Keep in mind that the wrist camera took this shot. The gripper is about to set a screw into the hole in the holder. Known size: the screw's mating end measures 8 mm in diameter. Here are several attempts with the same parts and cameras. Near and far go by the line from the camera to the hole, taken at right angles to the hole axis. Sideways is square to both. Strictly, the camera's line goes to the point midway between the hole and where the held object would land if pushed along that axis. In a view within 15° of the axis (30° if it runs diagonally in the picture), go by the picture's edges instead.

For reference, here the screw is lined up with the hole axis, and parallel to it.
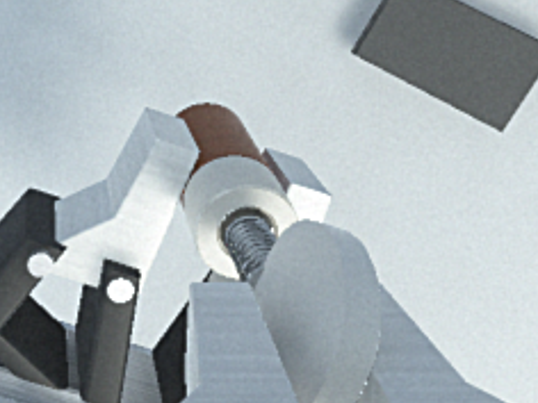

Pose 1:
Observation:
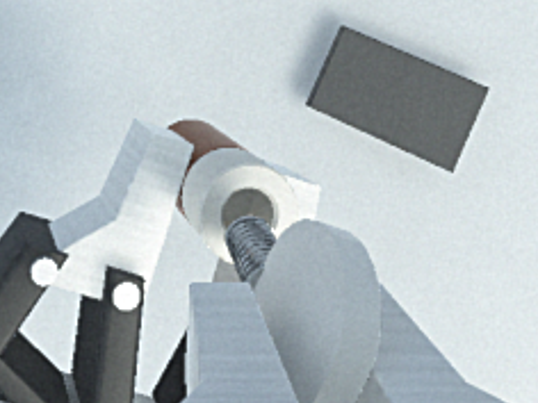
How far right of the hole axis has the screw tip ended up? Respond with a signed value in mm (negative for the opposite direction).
-1.3
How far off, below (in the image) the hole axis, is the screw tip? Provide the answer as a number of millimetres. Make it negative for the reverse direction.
2.4
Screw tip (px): (248, 235)
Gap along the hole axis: 2.5 mm

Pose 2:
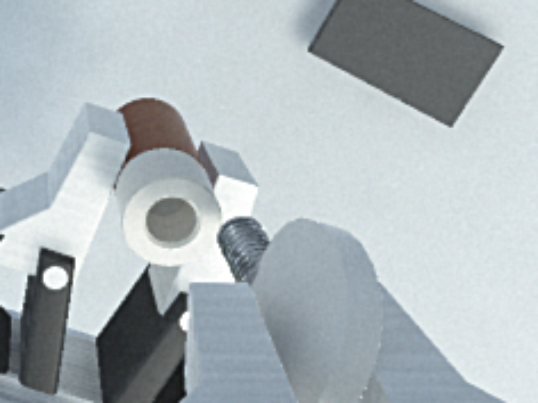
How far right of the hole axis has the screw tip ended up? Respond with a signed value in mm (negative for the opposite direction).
9.8
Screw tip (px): (239, 235)
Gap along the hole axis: 5.2 mm

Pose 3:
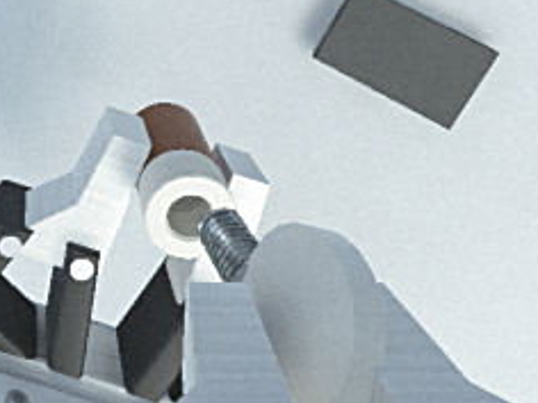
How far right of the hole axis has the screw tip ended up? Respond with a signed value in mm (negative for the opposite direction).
4.1
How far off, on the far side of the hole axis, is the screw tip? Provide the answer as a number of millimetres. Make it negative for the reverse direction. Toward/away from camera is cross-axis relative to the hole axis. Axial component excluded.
-7.2
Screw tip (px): (219, 226)
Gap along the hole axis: 15.3 mm

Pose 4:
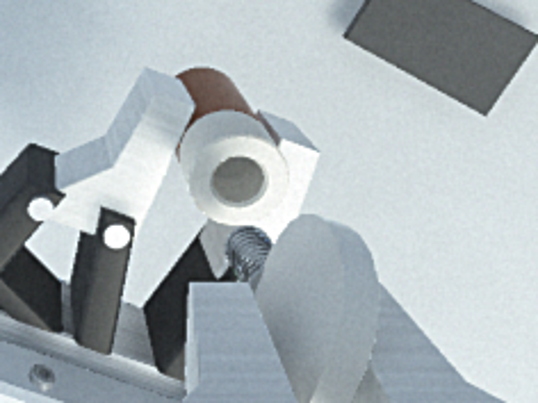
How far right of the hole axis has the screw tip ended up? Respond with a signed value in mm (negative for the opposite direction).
-3.5
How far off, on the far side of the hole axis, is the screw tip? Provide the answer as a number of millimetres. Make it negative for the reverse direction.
6.6
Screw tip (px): (247, 246)
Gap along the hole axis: 7.6 mm

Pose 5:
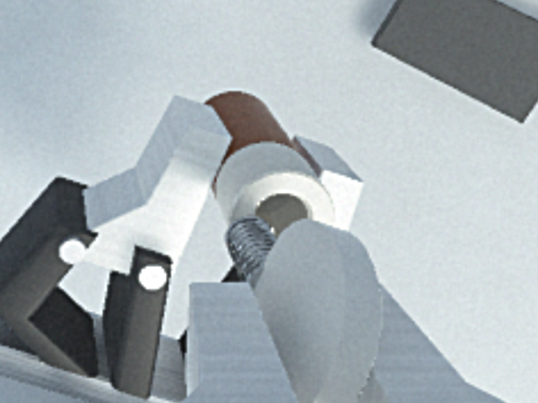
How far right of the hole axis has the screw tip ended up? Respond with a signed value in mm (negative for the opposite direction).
-6.1
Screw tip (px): (248, 235)
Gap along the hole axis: 0.8 mm

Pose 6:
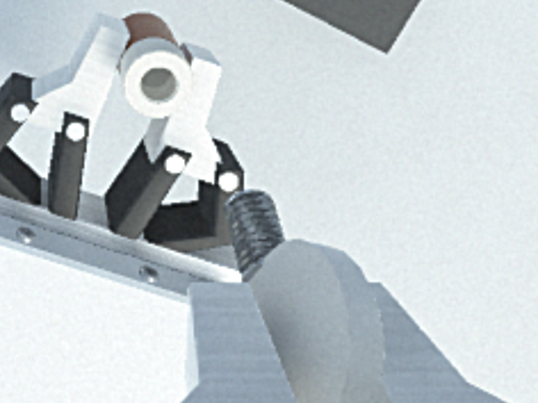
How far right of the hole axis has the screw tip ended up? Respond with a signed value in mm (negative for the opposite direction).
6.4
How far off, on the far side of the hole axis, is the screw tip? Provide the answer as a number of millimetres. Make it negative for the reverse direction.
-1.9
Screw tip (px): (248, 204)
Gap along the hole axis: 59.8 mm

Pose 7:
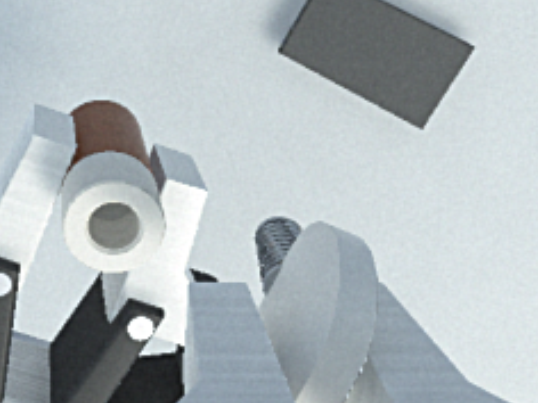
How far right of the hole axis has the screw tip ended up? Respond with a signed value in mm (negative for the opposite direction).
25.2
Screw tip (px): (279, 236)
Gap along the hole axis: 2.5 mm
